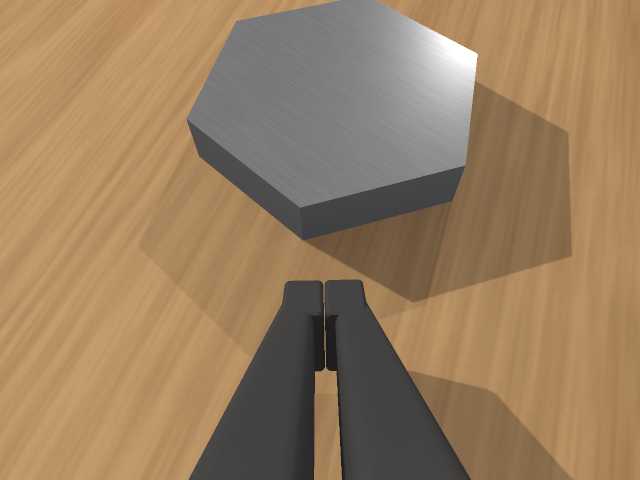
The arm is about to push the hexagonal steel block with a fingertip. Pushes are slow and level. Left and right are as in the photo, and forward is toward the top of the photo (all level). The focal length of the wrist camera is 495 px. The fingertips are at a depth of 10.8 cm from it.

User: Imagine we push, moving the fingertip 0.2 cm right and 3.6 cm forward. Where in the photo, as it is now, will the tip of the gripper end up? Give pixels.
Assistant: (331, 175)

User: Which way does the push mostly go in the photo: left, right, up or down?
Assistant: up

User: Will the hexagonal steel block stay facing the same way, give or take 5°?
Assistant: Yes

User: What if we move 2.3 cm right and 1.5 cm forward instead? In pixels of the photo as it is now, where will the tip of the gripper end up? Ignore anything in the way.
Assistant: (423, 246)
